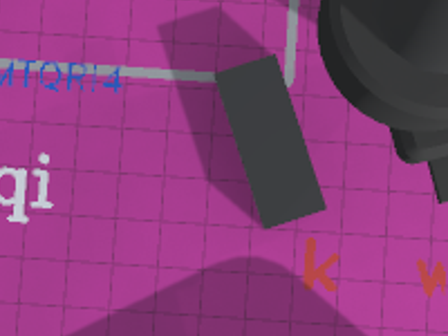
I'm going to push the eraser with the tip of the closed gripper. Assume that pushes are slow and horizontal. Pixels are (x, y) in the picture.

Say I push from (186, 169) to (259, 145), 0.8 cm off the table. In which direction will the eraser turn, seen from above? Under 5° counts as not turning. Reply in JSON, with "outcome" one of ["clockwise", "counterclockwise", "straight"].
{"outcome": "straight"}

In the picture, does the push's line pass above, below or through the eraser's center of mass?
Through it

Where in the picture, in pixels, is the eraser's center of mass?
(269, 141)

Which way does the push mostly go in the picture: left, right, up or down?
right
